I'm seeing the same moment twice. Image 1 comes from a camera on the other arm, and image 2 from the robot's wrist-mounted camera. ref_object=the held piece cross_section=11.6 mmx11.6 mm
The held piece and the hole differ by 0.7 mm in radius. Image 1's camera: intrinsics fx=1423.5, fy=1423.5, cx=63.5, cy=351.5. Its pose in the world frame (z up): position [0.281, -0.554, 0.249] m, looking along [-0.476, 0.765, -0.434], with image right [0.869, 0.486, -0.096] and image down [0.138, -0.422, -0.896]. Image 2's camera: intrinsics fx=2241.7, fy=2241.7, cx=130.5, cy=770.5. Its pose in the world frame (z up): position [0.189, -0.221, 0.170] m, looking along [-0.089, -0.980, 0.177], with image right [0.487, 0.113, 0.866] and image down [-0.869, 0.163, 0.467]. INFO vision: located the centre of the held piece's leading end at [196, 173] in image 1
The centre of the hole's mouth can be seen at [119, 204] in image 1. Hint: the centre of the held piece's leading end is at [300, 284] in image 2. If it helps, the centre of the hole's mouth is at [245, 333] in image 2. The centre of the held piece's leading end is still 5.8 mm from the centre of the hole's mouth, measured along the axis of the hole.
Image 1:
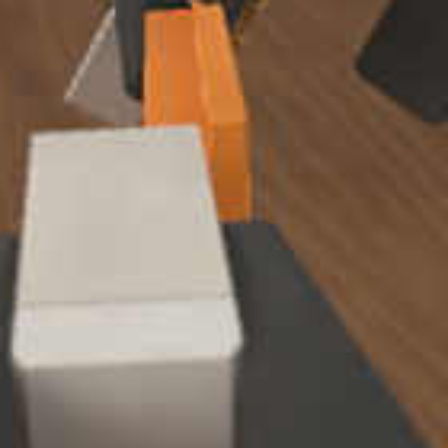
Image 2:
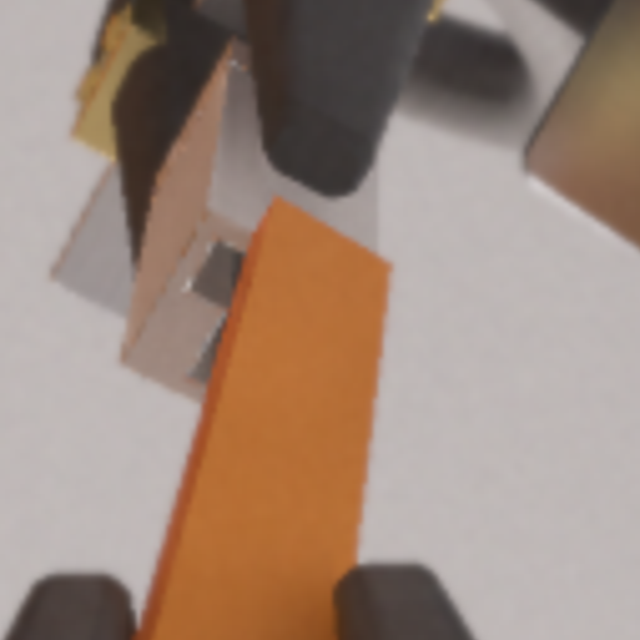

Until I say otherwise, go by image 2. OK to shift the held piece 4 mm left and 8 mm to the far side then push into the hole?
No. Tilt the held piece's tail end 3.2 deg right and 3.8 deg to the far side, pivoting on its tip. Then make that move, and push it straight in.

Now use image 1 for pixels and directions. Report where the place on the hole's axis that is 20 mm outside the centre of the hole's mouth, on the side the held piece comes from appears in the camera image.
[115, 139]

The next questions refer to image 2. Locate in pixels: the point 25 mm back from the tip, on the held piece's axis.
[276, 392]

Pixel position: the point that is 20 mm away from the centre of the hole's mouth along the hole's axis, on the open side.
[235, 434]

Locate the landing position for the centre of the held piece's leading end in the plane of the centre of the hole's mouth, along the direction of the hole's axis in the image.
[301, 258]

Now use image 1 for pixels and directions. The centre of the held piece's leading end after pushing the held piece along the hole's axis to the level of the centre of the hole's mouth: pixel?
[199, 193]

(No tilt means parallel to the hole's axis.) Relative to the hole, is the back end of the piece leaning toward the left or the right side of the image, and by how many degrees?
Toward the right side, 1.8 degrees

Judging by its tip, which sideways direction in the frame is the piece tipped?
Left
